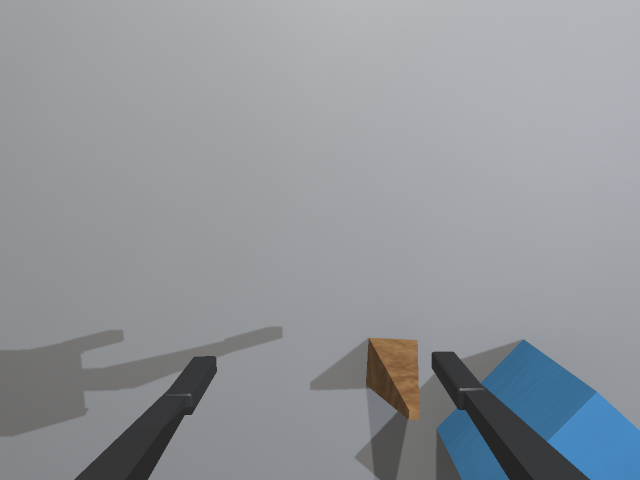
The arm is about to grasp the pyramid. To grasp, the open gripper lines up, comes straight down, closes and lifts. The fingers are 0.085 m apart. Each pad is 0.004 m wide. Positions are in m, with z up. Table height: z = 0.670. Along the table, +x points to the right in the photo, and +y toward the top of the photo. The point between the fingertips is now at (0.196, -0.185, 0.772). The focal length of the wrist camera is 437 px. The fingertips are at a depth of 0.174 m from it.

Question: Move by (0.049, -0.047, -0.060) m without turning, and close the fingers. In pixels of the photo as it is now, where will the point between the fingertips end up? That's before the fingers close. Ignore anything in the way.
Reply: (413, 403)

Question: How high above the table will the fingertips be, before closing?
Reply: 0.042 m

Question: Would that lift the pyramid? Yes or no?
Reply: Yes

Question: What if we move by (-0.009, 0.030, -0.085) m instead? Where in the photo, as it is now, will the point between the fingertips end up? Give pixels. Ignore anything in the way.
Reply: (307, 256)

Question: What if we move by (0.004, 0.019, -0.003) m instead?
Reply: (334, 313)

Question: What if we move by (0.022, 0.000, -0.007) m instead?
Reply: (375, 355)

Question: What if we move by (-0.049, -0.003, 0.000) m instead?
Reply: (199, 369)
